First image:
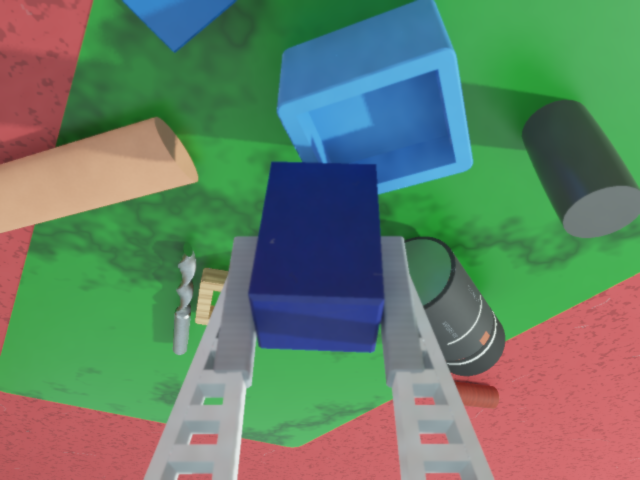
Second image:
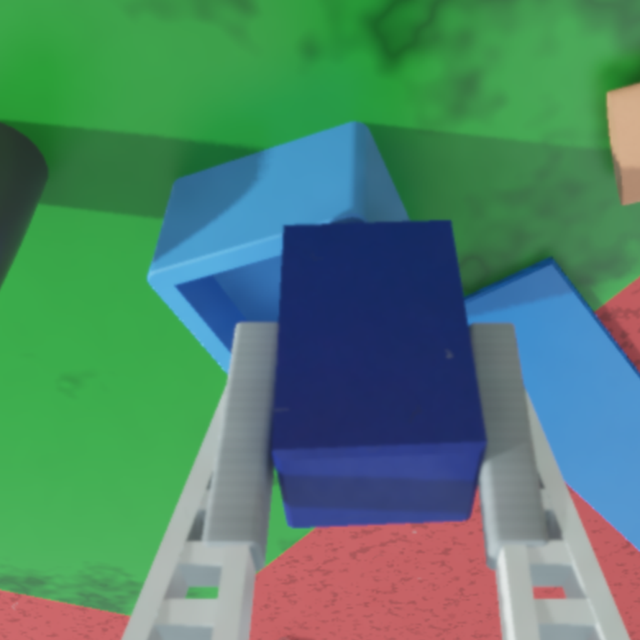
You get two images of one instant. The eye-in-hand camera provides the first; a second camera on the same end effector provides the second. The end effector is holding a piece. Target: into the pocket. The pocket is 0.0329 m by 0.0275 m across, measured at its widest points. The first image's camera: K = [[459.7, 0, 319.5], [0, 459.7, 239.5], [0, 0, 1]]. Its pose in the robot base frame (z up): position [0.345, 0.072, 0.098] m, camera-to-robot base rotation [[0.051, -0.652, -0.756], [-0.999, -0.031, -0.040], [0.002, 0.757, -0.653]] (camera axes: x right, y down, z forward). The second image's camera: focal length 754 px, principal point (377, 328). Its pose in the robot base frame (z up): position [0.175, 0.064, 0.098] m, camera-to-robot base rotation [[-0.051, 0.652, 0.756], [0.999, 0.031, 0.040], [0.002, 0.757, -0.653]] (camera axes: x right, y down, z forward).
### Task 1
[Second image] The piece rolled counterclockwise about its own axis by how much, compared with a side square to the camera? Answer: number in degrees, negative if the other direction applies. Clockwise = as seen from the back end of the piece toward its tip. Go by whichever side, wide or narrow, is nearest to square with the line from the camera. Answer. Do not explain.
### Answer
-2
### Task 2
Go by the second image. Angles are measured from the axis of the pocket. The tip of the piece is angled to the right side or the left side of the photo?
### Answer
It is angled to the left side.
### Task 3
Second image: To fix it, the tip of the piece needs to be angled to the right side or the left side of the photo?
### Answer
It needs to be angled to the right side.
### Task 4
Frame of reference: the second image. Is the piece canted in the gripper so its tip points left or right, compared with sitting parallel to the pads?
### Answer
left
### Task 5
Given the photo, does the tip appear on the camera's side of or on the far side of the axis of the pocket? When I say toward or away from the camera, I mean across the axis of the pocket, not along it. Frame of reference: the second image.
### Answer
camera's side
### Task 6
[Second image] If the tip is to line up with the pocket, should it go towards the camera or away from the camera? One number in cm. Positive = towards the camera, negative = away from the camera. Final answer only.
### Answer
-1.56
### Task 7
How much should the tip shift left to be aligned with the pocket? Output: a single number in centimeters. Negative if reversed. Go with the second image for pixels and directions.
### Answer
1.24
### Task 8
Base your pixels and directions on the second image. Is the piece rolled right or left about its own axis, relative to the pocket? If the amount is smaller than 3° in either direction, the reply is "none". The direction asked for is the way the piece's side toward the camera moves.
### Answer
right
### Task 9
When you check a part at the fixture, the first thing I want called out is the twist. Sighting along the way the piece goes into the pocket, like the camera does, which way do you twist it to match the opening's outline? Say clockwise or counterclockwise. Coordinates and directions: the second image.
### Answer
counterclockwise
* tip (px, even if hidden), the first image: (323, 191)
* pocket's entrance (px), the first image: (379, 140)
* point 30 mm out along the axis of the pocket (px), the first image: (392, 231)
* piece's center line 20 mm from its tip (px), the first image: (320, 248)
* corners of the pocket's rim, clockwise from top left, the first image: (295, 115), (438, 68), (456, 162), (334, 195)
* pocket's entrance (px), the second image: (293, 312)
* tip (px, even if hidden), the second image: (367, 264)
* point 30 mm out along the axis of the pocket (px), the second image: (279, 455)
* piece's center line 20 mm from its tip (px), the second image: (373, 361)
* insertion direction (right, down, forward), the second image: [0.00, -0.76, 0.65]
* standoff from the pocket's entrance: 0.25 cm
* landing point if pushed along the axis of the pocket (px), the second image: (367, 254)
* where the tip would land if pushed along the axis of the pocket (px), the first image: (323, 184)
